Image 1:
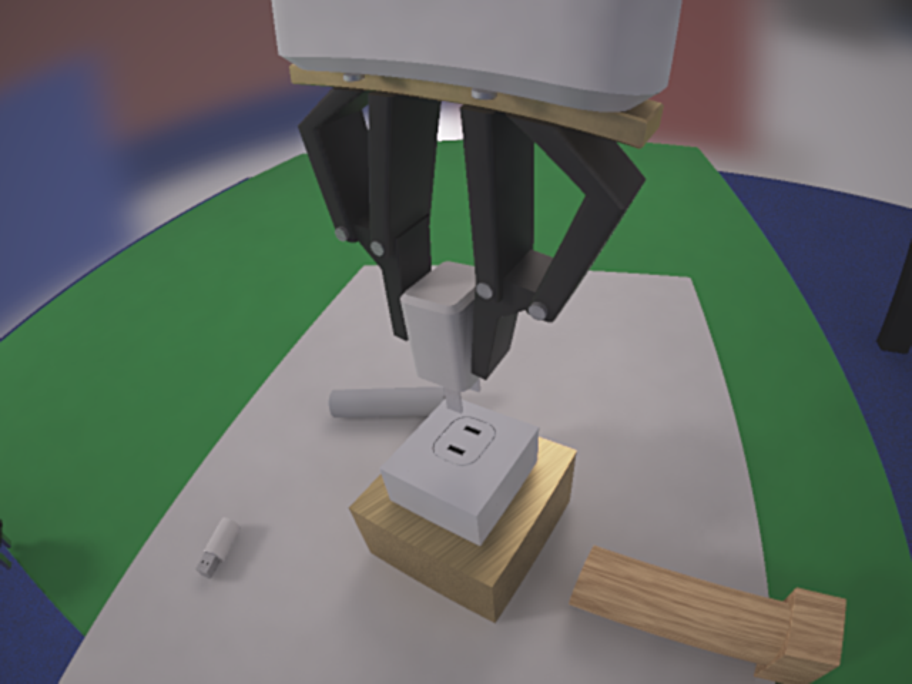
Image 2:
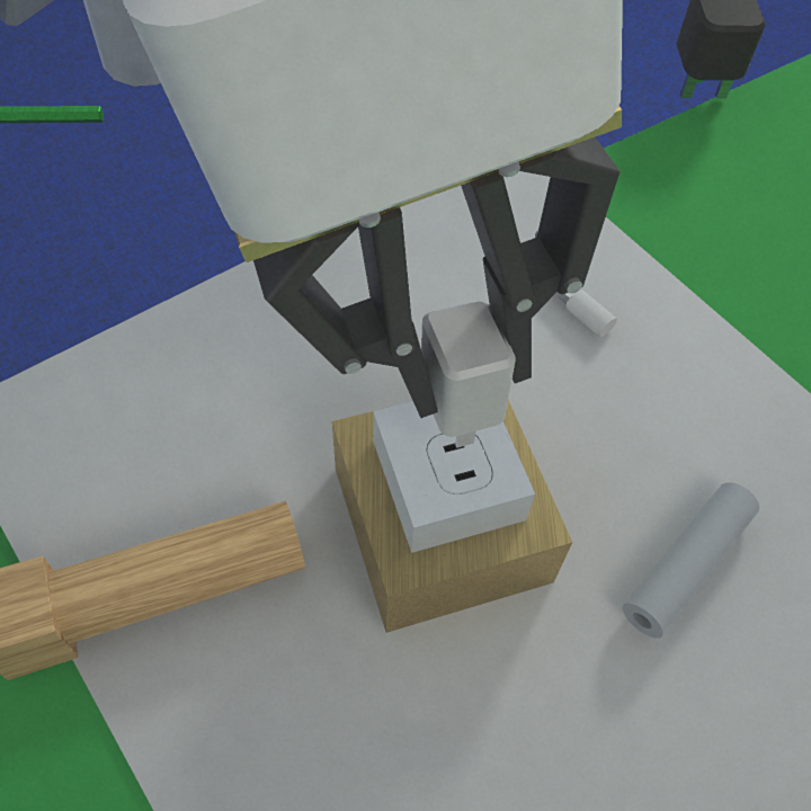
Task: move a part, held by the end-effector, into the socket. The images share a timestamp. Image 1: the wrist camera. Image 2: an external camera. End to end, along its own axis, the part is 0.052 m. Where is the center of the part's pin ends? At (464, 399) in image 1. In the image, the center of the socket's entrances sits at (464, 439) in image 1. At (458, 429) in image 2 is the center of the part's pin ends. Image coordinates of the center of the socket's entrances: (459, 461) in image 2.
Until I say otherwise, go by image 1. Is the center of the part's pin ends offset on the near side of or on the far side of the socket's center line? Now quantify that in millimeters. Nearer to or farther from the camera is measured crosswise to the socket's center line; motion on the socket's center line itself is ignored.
near side, 1.5 mm
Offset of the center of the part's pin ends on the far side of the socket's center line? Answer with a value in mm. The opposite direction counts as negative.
-1.5
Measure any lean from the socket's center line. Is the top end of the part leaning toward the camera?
Yes
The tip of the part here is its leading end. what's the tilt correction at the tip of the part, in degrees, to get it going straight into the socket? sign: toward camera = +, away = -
+2°
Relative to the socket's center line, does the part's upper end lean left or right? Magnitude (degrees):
left, 1°
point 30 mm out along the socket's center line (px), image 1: (457, 385)
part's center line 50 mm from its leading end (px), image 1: (449, 285)
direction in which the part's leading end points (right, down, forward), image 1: [0.11, 0.78, 0.61]
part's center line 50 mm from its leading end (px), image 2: (468, 338)
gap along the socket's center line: 23.7 mm
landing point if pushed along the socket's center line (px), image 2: (453, 462)
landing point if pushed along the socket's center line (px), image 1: (469, 441)
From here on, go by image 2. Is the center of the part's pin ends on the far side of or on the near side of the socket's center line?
near side
